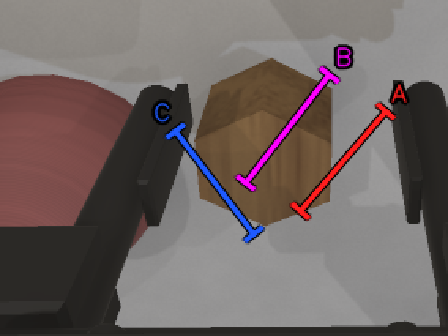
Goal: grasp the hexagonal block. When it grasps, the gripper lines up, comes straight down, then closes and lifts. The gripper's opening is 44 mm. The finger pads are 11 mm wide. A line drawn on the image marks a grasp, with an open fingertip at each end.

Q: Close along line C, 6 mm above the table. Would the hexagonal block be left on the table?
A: Yes
